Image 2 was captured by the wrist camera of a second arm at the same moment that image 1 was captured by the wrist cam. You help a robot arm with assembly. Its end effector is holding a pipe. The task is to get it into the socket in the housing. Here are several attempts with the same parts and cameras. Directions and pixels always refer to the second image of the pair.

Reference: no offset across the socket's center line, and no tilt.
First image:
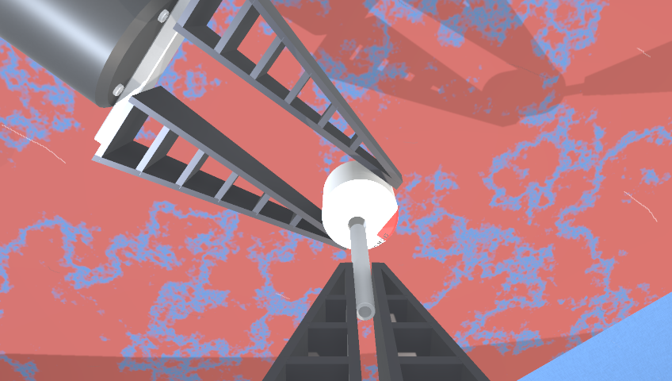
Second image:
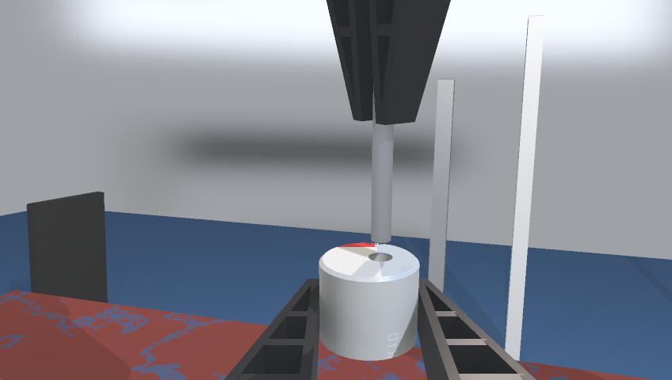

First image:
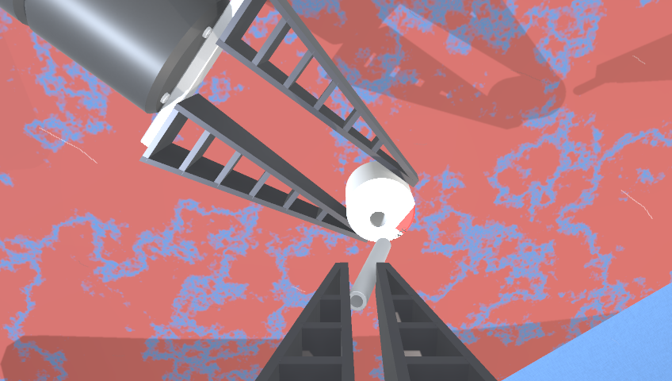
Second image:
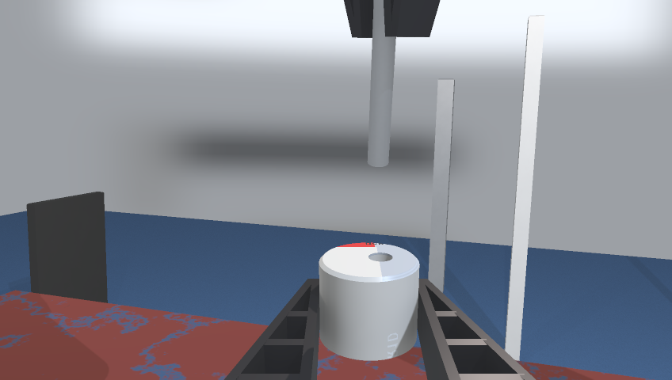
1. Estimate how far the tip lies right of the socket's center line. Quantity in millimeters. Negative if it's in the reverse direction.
-1.3

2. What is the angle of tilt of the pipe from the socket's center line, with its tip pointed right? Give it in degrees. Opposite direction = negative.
-2

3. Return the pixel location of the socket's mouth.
[380, 257]

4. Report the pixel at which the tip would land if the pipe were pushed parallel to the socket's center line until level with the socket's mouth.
[376, 258]

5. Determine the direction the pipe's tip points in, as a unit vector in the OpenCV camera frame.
[-0.01, 0.87, 0.50]

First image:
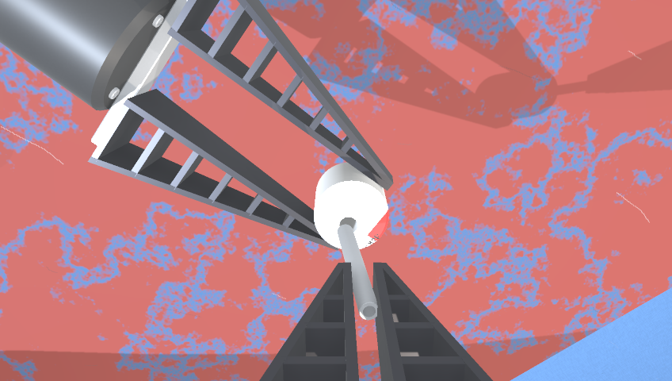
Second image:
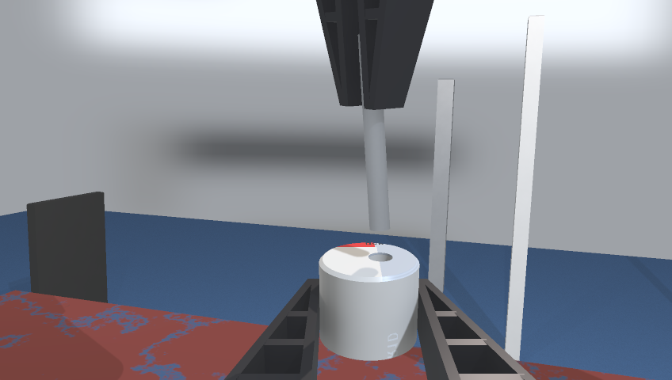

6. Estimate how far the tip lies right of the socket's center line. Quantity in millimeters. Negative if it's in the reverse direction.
-0.4

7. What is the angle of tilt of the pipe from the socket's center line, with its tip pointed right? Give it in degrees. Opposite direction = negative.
+4

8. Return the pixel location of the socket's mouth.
[380, 257]

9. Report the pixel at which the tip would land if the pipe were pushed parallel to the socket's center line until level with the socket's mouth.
[379, 259]

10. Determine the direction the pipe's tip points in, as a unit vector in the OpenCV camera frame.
[0.07, 0.98, 0.17]
